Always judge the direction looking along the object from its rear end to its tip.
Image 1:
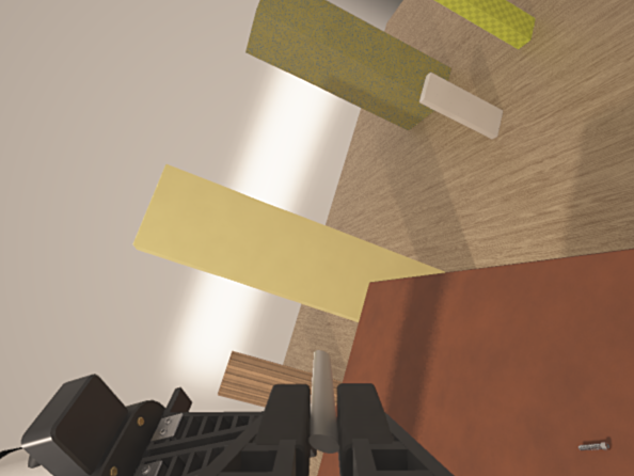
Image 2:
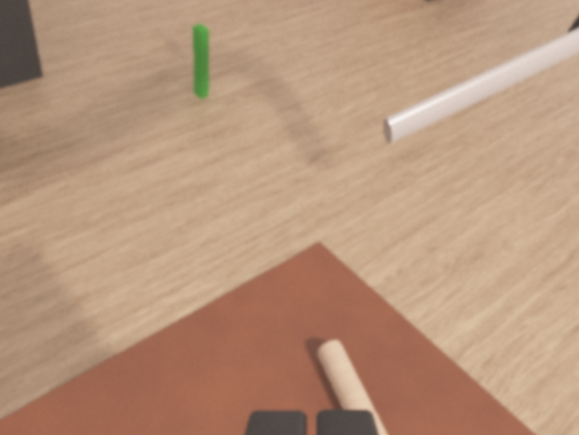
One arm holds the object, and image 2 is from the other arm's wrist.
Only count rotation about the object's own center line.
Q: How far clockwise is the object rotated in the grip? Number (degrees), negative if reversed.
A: 21
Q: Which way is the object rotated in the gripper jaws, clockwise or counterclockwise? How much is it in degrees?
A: Clockwise, 21°
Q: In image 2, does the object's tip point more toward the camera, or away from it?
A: Toward
